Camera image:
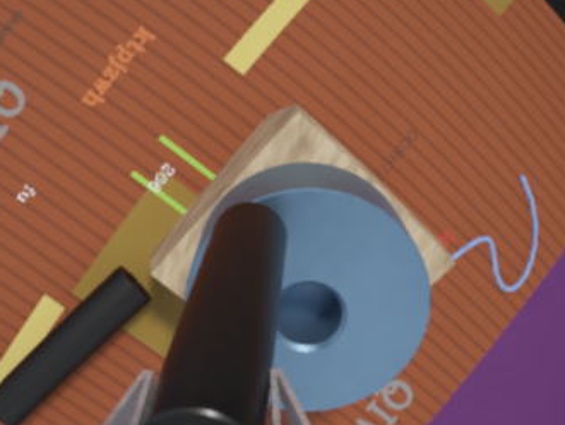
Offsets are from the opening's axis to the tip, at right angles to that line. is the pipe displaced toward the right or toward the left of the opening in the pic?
toward the left
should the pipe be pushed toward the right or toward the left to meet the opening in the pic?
toward the right
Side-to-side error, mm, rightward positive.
-21.6 mm
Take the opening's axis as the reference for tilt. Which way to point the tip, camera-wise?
Away from the camera.
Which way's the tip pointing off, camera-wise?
Toward the camera.
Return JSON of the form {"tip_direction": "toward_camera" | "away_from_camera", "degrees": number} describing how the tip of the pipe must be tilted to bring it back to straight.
{"tip_direction": "away_from_camera", "degrees": 4}
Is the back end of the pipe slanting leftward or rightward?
It slants leftward.
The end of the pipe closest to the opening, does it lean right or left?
It leans right.
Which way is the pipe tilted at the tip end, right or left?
Right
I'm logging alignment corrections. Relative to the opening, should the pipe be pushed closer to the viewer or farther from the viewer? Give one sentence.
It should be pushed farther from the viewer.
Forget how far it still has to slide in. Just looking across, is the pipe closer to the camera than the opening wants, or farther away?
closer
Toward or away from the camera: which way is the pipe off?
Toward the camera
